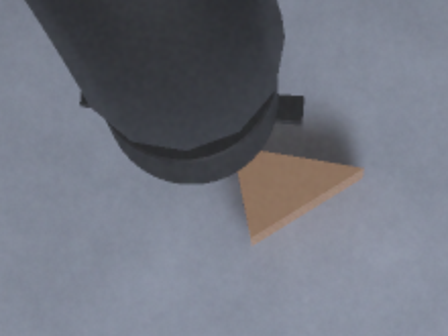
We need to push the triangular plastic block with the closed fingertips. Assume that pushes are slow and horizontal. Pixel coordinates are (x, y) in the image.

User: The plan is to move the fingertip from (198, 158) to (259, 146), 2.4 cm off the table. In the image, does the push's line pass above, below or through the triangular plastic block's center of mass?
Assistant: Above it

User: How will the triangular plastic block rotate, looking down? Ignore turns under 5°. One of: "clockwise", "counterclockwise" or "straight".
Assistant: clockwise
